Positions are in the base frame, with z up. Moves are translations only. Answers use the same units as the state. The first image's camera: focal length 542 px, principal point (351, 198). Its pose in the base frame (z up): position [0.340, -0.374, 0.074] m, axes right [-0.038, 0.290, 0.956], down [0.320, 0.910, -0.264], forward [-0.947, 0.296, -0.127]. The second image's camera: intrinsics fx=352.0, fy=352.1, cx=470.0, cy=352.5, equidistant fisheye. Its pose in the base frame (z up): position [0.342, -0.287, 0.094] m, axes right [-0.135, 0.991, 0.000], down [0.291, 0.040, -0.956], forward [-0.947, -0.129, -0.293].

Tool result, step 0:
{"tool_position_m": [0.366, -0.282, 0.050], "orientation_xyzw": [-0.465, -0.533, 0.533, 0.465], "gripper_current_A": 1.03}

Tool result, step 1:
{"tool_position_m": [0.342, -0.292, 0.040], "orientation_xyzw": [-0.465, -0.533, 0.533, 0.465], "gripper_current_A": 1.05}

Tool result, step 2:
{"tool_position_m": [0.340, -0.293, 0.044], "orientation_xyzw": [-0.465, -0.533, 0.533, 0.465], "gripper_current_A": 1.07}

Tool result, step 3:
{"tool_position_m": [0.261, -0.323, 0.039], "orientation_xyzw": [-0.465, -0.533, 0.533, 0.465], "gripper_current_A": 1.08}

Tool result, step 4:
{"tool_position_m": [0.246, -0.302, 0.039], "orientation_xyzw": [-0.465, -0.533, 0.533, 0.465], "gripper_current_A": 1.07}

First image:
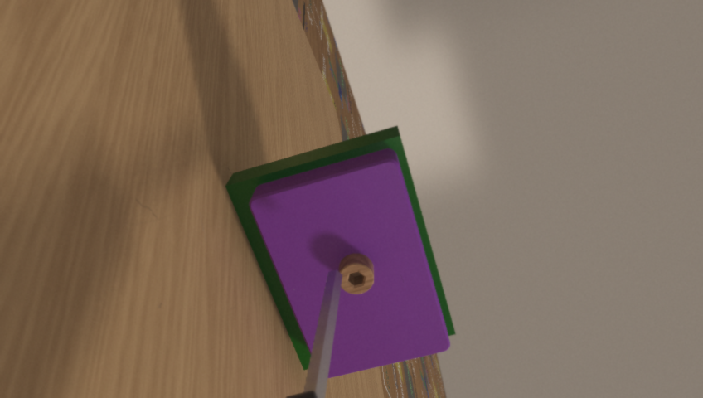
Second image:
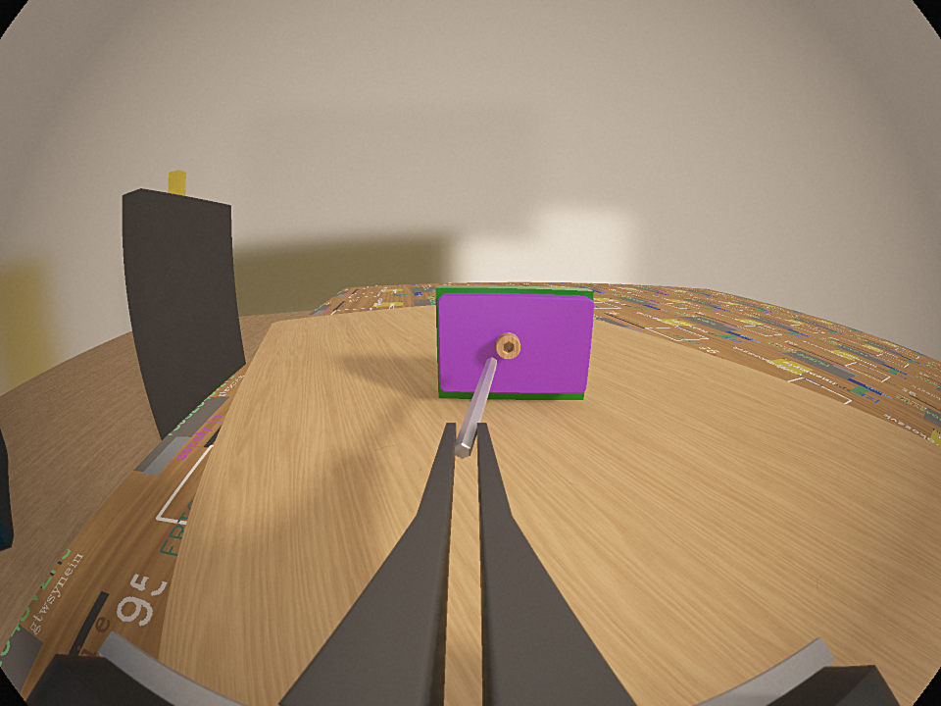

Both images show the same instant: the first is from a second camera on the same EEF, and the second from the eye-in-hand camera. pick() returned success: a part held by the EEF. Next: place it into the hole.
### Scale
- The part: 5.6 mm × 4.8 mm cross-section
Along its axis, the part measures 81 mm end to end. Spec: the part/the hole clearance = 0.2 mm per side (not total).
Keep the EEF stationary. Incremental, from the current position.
[0.000, 0.000, 0.000]

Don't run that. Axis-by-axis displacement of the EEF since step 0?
[-0.120, -0.020, -0.011]

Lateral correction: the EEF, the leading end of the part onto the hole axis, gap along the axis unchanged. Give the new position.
[0.245, -0.294, 0.044]
